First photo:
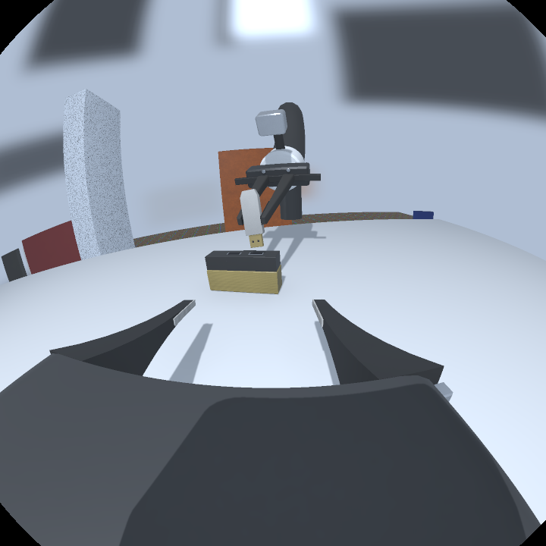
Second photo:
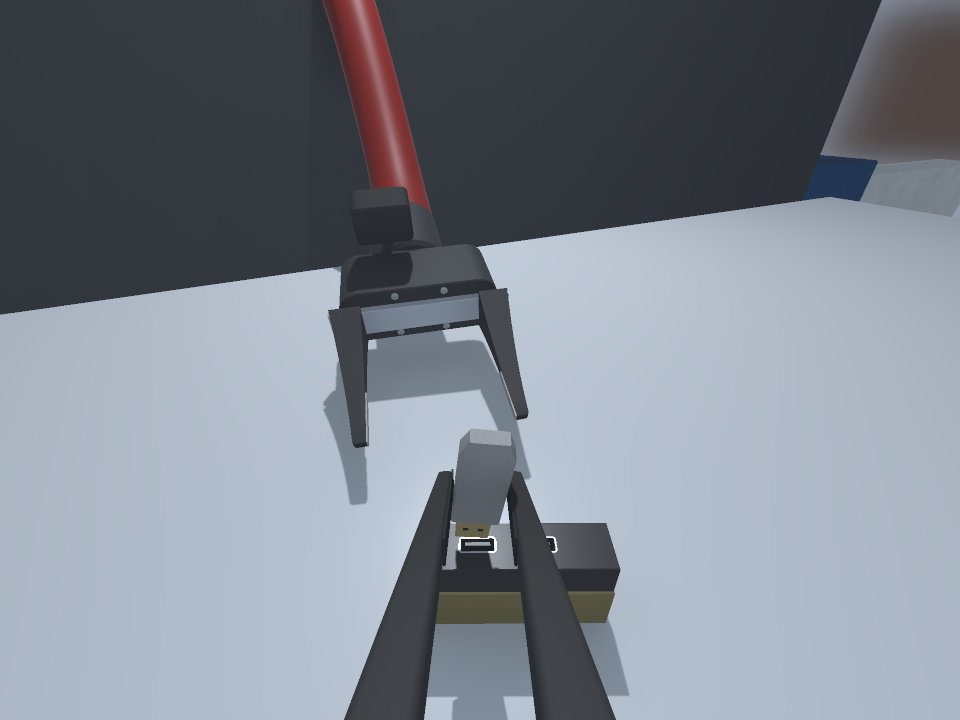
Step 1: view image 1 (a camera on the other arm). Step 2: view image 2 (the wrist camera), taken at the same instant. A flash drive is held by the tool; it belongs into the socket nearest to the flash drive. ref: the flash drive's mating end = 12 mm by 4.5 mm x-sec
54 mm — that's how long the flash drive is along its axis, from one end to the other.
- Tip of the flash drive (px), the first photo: [257, 246]
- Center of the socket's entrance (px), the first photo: [256, 253]
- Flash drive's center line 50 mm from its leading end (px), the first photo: [249, 194]
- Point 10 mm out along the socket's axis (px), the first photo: [255, 243]
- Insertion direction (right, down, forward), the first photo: [0.05, 0.91, 0.42]
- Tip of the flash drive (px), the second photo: [471, 531]
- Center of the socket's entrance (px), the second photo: [477, 544]
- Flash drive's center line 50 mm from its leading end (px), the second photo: [489, 444]
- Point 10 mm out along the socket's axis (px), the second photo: [477, 528]
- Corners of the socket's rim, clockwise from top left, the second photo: [460, 538], [494, 538], [494, 551], [460, 551]
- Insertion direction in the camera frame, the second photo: [0.00, 0.85, 0.53]
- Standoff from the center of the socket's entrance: 6.9 mm
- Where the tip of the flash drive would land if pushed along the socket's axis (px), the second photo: [471, 542]
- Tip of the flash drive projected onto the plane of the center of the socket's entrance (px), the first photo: [258, 253]
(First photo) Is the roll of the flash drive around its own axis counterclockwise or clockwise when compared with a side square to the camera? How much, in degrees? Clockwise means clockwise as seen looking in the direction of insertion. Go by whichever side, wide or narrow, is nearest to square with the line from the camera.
Unclear from this view: probably between 24° clockwise and 13° counterclockwise. I'd look again from closer, or from another side.
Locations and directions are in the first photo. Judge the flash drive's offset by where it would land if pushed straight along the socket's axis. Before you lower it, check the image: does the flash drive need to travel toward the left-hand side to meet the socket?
Yes
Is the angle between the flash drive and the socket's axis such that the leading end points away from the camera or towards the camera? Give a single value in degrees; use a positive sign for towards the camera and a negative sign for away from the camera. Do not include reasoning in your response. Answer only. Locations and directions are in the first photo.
9
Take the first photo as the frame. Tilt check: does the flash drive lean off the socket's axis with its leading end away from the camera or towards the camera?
Towards
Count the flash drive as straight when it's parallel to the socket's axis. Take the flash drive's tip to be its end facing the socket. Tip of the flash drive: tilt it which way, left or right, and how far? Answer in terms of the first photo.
4° to the left
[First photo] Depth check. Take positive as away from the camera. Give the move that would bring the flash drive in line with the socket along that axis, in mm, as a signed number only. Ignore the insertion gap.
+1.4
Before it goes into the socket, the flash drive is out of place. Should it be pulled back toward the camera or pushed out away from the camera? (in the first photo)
Pushed out
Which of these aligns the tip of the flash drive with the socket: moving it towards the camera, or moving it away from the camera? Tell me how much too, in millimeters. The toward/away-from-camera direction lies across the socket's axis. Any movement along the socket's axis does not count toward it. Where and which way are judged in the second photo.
Towards, 0.8 mm
